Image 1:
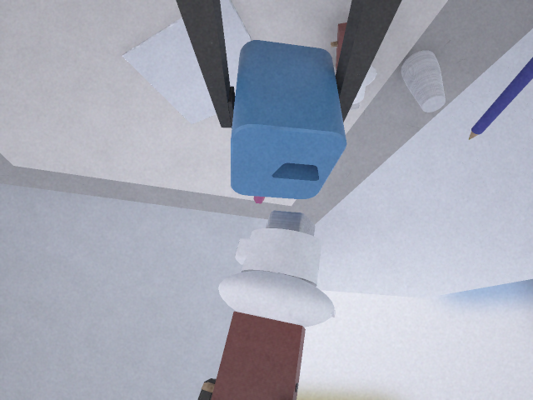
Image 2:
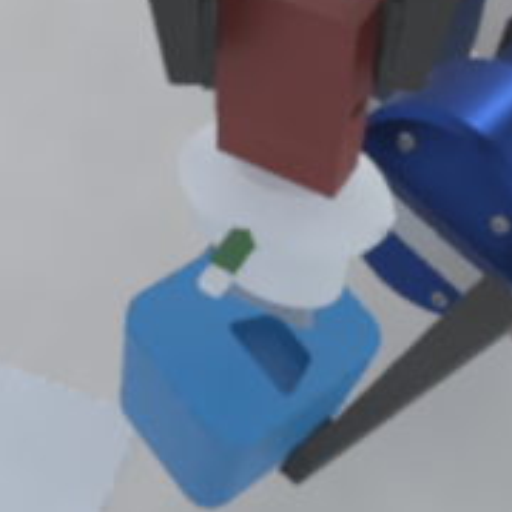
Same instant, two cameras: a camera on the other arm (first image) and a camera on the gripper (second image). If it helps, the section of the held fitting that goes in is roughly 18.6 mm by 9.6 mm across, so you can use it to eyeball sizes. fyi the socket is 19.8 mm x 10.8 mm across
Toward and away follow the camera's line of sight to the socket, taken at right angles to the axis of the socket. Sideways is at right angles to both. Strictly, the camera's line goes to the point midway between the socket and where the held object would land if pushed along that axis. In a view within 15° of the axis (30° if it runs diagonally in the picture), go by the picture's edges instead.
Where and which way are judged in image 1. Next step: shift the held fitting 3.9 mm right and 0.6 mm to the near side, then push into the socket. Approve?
Not yet. Swing the held fitting's tail end 11.2° right and 2.3° to the far side, pivoting on its tip. Turn it 20.3° clockwise, as seen from its tail end. Then make that move, and push it straight in.
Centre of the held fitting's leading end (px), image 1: (289, 217)
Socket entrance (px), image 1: (297, 172)
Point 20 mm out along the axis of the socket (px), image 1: (300, 217)
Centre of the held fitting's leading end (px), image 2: (275, 294)
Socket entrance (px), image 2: (275, 348)
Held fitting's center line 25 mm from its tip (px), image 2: (283, 202)
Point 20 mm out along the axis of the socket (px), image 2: (294, 303)
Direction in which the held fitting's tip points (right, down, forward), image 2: [-0.02, 0.58, 0.81]
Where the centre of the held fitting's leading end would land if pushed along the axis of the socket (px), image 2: (258, 338)
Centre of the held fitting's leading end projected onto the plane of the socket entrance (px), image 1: (288, 173)
